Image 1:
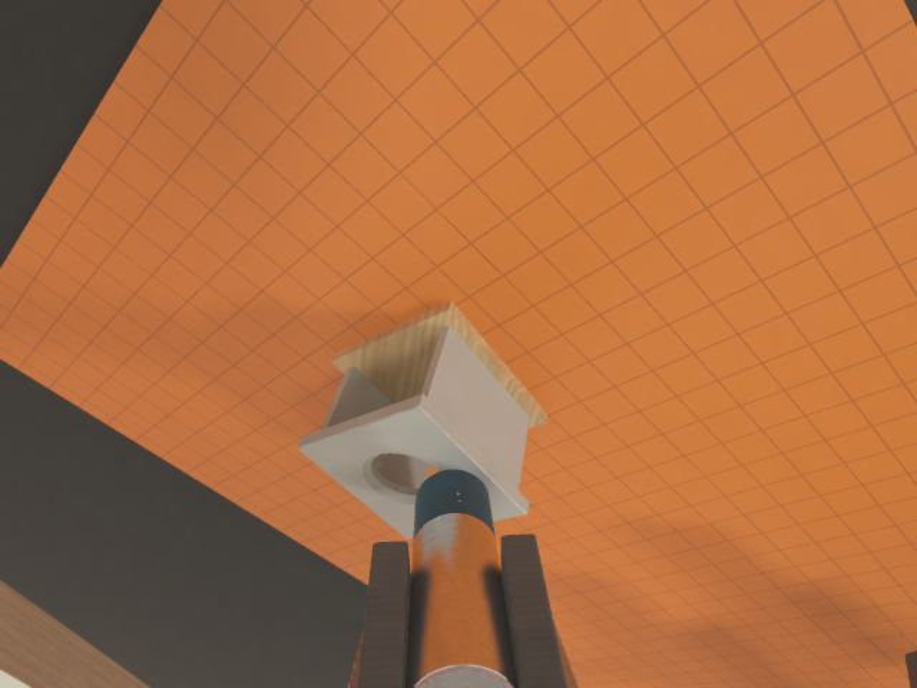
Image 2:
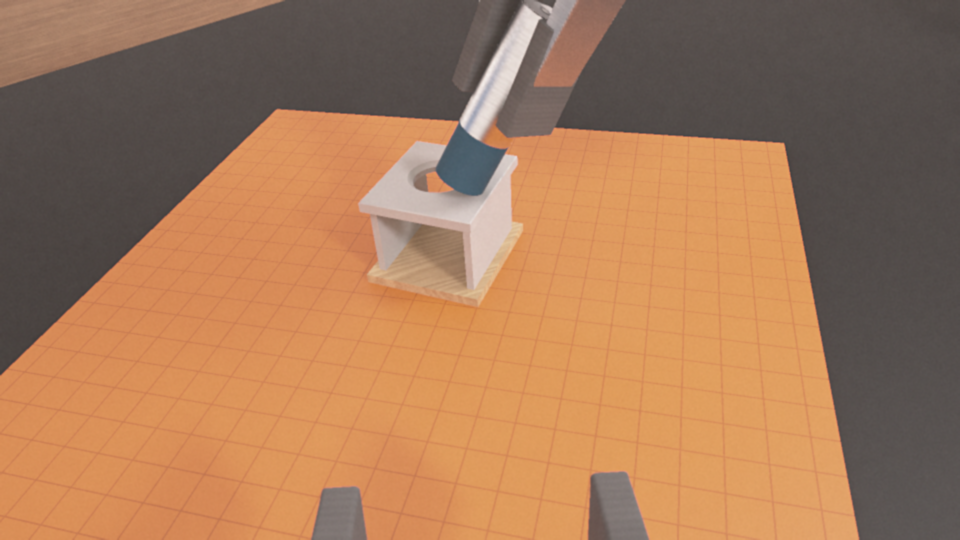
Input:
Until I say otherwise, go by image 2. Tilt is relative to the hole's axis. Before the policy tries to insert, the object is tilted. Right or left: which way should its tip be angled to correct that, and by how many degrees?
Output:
Right, 29.5 degrees

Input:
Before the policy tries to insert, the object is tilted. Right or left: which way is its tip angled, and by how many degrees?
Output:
Left, 29.5 degrees

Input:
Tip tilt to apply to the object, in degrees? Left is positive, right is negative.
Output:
-29.5°

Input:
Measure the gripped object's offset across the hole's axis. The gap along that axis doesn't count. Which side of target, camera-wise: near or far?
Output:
Near.

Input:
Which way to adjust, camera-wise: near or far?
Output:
Far.

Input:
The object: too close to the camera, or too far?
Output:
Too close

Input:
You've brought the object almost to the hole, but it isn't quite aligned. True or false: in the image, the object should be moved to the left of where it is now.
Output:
True

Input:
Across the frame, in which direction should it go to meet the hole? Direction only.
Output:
left
